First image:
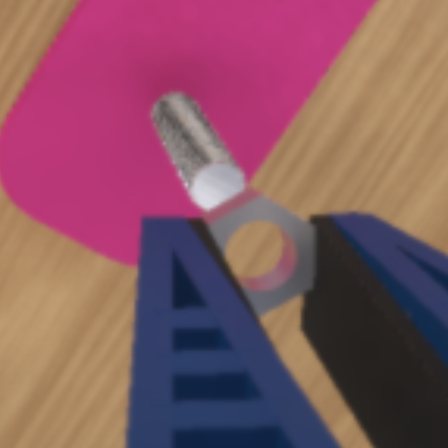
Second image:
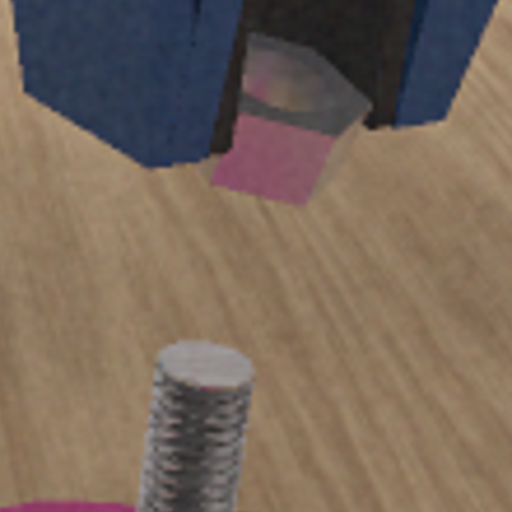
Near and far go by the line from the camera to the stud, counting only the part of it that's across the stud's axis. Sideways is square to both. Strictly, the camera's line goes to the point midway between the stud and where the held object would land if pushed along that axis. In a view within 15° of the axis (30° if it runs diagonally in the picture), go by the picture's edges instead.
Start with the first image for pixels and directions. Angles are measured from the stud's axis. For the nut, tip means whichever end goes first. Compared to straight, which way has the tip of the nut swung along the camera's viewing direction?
Away from the camera
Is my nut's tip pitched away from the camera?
Yes.
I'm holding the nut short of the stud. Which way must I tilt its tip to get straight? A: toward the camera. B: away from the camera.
A
